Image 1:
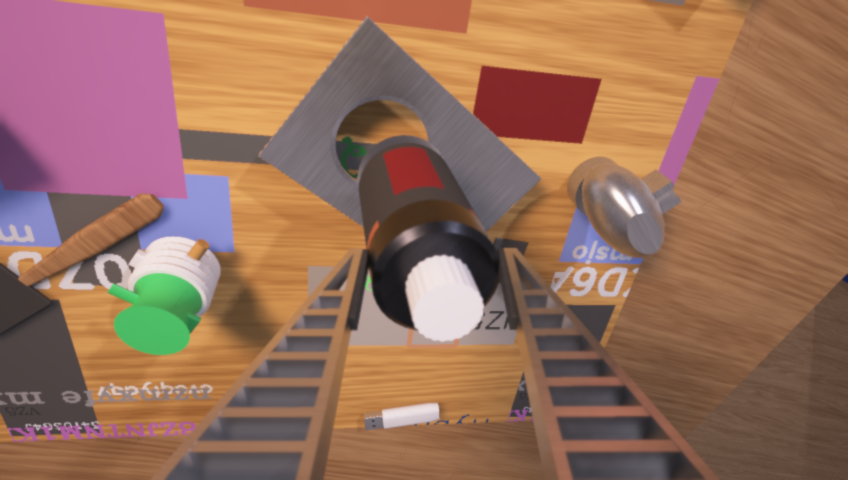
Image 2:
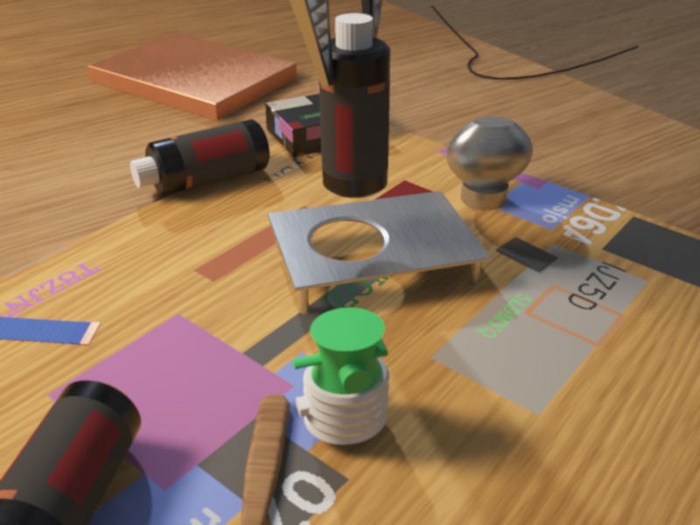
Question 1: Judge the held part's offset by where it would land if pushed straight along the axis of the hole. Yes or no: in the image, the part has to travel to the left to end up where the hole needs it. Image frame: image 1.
Yes
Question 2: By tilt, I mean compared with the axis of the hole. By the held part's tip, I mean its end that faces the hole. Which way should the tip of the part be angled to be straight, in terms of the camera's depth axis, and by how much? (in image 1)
Toward the camera, 2°
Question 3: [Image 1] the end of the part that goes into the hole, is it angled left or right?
left
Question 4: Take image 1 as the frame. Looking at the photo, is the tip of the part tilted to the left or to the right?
To the left.
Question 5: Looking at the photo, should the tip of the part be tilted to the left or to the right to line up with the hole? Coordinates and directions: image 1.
To the right.
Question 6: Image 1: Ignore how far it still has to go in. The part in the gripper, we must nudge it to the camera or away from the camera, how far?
To the camera, 1.5 mm.
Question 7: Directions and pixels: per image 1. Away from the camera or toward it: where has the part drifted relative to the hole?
Away from it
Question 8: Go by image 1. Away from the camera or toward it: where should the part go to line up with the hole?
Toward it
